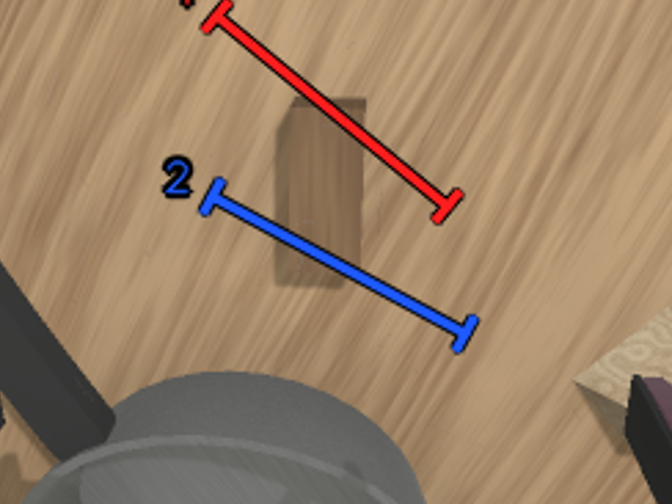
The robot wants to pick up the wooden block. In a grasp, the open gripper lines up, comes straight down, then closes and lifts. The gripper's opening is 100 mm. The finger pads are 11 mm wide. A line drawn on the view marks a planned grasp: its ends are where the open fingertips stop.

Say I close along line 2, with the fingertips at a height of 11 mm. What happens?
It slips out as the fingers close.
